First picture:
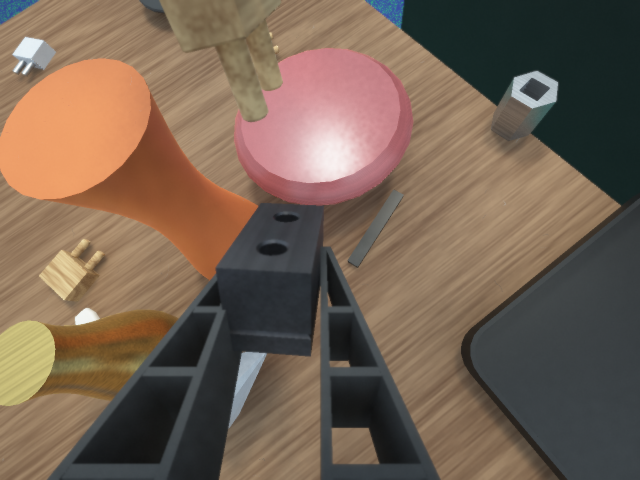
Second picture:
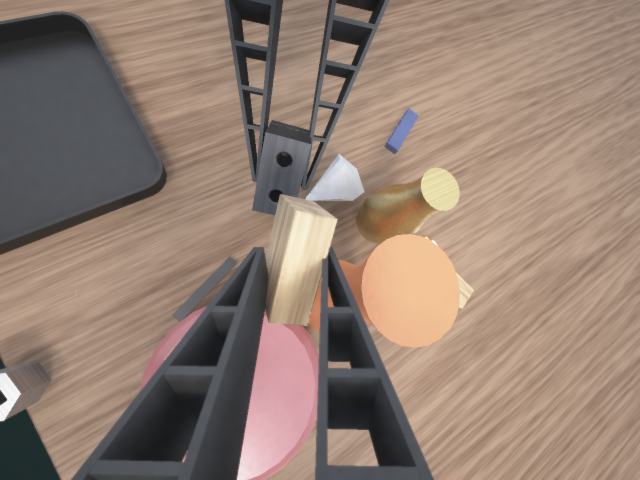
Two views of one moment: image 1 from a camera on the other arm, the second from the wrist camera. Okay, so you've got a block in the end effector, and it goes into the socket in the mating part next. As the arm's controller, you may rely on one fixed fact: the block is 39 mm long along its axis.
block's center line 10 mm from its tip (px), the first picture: (249, 52)
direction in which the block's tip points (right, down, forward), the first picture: [0.21, 0.71, 0.68]
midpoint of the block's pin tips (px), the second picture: (278, 230)
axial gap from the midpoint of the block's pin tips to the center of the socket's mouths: 28.7 mm
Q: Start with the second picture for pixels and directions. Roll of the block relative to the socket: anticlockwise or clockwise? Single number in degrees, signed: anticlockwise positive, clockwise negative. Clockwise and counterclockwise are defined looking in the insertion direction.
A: -2
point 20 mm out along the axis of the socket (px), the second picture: (274, 198)
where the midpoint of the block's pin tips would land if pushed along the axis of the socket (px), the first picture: (272, 216)
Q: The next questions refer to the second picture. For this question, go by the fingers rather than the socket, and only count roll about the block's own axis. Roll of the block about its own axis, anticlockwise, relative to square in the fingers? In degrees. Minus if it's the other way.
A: -16
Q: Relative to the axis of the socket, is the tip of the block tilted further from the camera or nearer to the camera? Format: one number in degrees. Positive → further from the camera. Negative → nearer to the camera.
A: 17
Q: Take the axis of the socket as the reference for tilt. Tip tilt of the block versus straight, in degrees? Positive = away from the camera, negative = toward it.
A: +17°
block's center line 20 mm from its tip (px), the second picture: (288, 248)
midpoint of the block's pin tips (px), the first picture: (265, 101)
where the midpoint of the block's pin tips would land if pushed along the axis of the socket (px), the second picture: (284, 198)
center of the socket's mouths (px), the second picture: (279, 179)
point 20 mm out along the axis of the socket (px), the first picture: (276, 147)
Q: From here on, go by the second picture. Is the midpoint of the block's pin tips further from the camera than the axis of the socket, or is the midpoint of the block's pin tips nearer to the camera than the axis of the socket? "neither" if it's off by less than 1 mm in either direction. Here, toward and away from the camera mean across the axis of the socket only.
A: further
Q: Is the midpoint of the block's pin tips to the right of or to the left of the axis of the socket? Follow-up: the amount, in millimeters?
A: right, 3.9 mm
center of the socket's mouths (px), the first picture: (280, 230)
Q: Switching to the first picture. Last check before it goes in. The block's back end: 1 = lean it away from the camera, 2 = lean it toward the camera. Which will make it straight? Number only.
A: 1
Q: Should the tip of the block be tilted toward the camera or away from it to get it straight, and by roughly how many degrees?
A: Toward the camera, 14°
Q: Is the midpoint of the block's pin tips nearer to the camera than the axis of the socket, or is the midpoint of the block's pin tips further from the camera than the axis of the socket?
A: further
